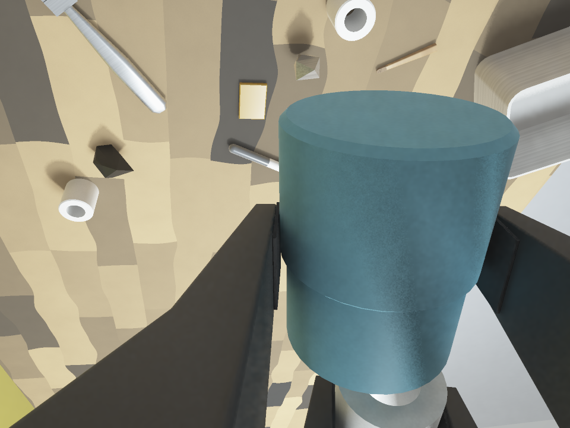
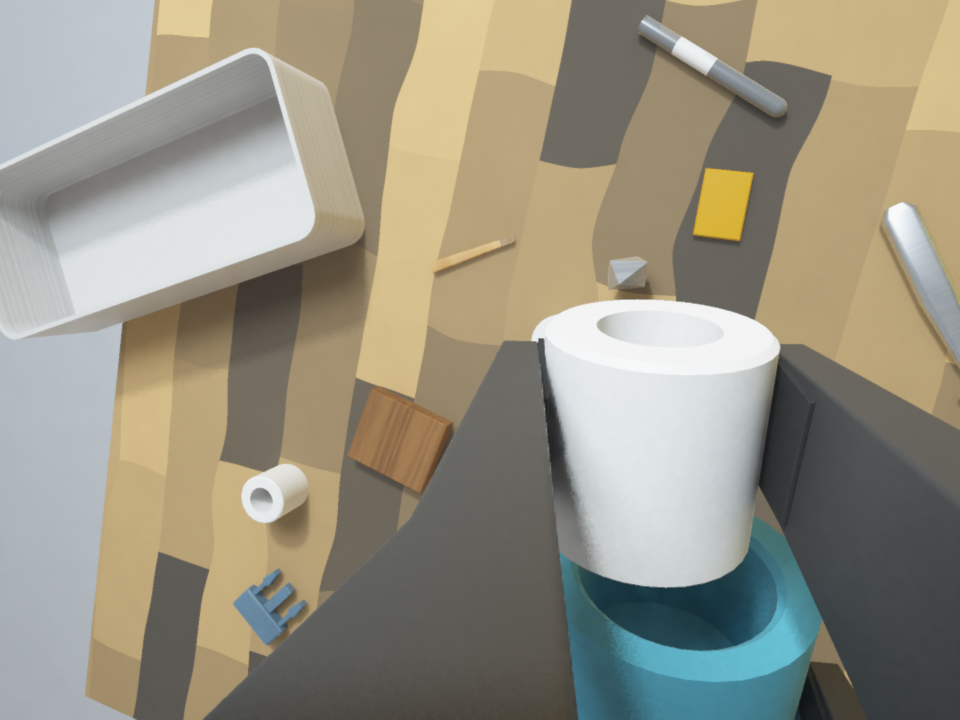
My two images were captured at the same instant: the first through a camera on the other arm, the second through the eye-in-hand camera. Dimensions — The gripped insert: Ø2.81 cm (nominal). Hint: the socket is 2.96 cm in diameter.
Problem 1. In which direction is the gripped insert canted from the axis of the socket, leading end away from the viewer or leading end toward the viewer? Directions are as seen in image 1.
toward
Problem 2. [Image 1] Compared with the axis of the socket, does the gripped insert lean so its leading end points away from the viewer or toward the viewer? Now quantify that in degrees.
5° toward
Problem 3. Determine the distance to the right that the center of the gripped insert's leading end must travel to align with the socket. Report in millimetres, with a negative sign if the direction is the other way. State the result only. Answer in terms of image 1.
-8.1
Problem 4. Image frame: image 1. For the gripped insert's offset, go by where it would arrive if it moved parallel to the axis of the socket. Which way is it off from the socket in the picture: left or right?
Right
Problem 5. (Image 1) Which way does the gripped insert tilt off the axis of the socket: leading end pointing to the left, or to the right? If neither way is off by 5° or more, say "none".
none
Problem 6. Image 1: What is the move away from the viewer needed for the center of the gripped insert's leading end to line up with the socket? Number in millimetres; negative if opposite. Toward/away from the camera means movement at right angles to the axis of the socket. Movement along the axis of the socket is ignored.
3.6
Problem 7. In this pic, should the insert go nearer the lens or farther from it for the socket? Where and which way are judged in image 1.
Farther
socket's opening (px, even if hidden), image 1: [365, 324]
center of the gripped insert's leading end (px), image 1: [390, 377]
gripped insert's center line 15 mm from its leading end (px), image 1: [383, 410]
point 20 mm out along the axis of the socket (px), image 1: [359, 377]
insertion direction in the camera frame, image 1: [0.00, -0.88, -0.48]
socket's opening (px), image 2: [675, 566]
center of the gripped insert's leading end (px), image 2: [641, 520]
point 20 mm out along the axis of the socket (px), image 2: [691, 456]
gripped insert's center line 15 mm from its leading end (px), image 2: [650, 422]
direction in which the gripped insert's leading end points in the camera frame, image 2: [0.01, 0.94, 0.34]
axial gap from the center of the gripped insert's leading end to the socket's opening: 12.8 mm
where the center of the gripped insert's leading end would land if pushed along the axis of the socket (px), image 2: [633, 590]
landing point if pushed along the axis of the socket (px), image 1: [397, 342]
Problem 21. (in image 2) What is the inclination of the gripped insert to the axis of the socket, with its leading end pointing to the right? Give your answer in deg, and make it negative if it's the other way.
1
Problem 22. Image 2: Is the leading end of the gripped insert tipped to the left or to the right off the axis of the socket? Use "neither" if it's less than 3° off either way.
neither
